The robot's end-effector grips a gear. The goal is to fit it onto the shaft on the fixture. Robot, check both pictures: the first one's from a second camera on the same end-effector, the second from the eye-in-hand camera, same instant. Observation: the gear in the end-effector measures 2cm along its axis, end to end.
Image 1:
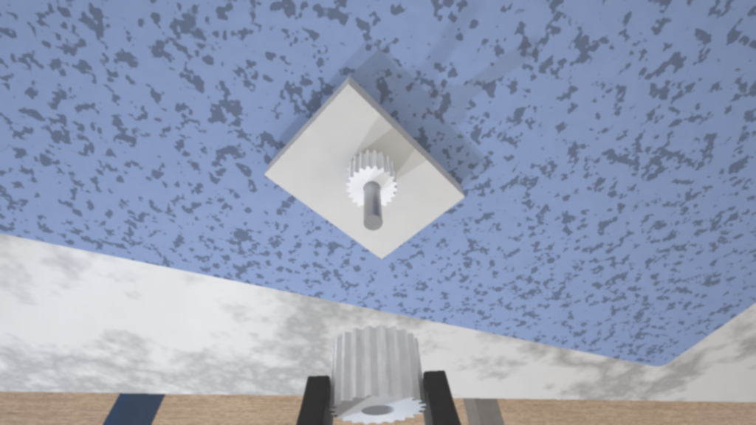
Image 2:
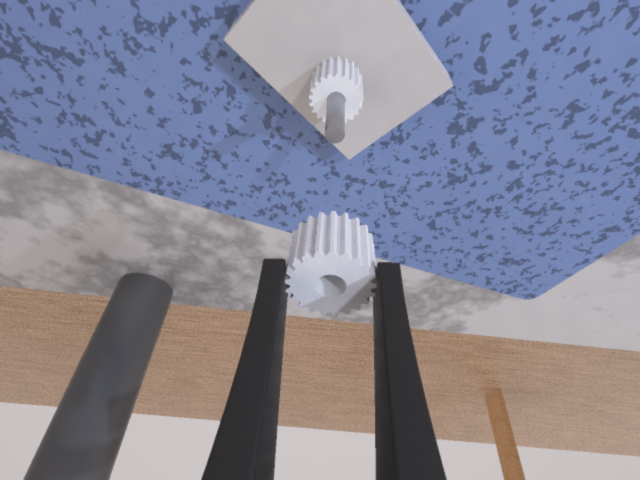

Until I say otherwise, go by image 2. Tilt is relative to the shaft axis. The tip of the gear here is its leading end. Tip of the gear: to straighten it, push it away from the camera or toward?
Toward
